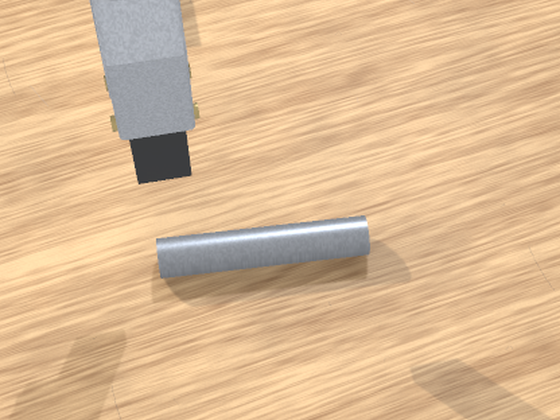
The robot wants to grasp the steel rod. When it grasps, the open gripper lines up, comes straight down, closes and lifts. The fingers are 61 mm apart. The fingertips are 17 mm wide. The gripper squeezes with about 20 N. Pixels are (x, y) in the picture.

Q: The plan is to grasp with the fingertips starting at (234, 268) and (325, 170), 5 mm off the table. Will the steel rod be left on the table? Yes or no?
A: Yes
